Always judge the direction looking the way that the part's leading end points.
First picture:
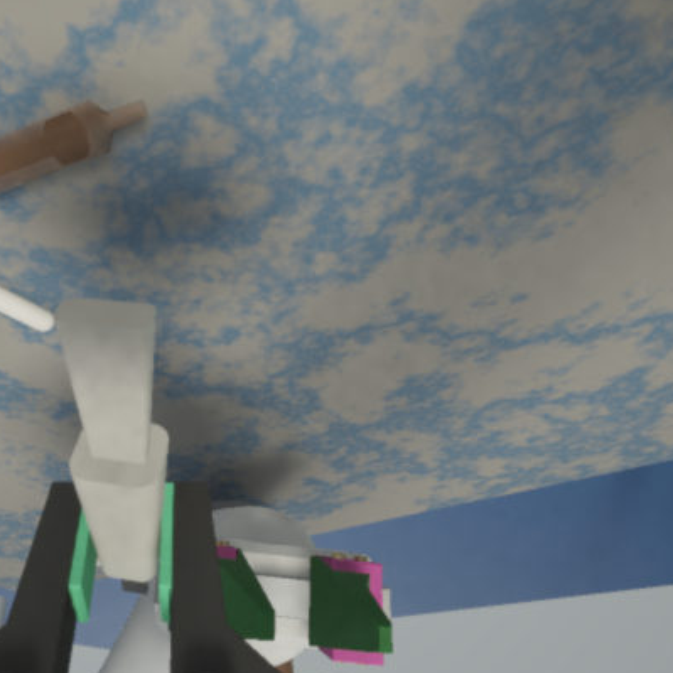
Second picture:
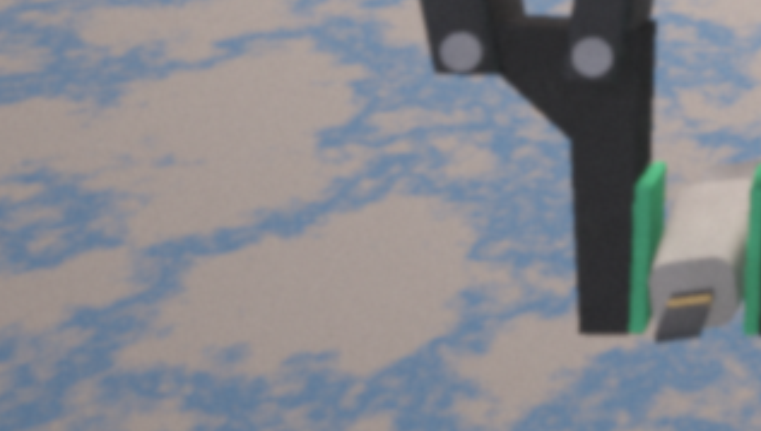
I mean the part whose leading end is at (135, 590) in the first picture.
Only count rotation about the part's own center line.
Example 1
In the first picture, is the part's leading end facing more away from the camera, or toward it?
Away
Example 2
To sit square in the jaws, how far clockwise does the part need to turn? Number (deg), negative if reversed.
-9
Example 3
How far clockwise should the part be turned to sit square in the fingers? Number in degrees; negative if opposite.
-9
